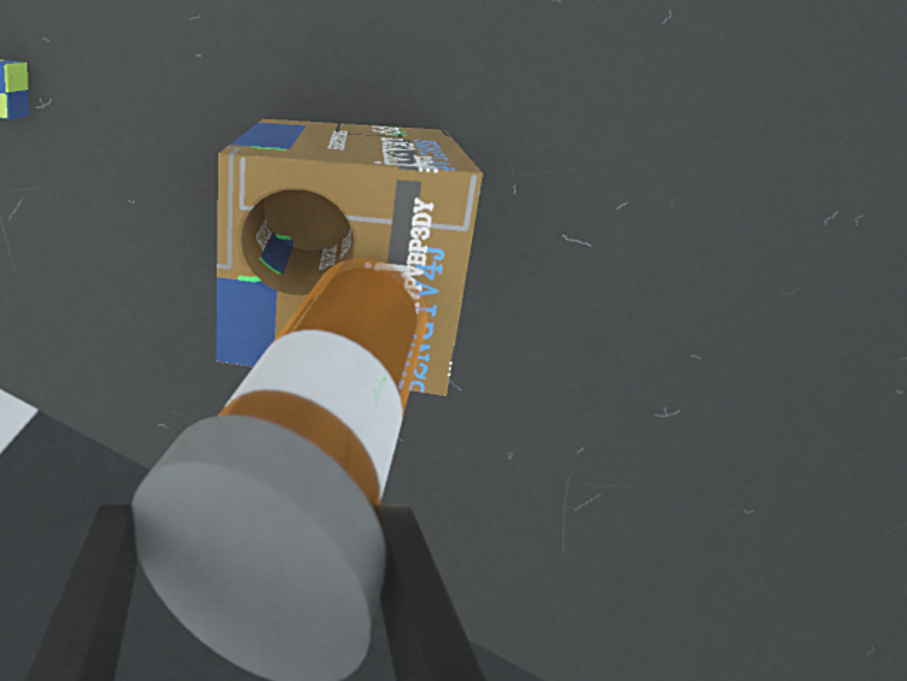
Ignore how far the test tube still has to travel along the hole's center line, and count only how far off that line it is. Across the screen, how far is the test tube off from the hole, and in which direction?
20 mm to the right
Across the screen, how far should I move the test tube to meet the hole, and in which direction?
20 mm to the left
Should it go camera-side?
Yes.
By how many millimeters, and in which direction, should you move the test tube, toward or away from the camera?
12 mm toward the camera
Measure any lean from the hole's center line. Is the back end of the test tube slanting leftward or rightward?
It slants leftward.
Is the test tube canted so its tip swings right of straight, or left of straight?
Right
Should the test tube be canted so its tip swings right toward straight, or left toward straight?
Left
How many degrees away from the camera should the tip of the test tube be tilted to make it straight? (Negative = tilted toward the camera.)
2°
